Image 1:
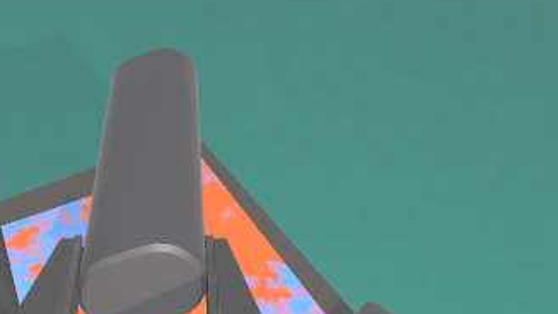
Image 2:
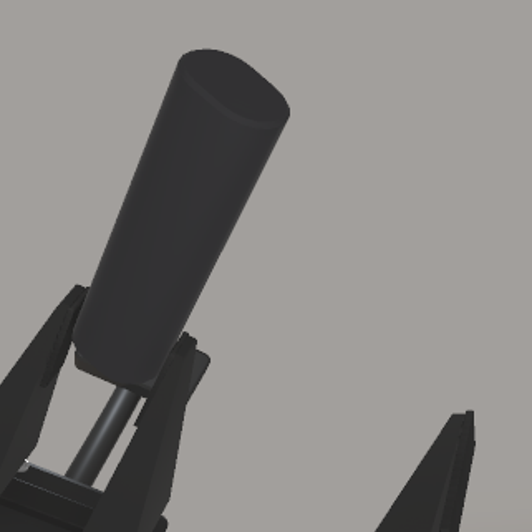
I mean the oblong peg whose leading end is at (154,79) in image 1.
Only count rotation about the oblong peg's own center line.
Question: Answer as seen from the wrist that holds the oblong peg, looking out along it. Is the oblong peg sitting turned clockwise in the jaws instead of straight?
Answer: no
